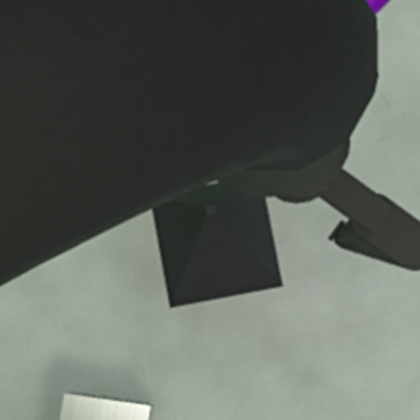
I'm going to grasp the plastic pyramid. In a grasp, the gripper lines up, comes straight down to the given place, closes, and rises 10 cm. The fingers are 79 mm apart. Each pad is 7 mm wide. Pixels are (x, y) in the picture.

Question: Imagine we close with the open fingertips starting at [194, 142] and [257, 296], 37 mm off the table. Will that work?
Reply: Yes
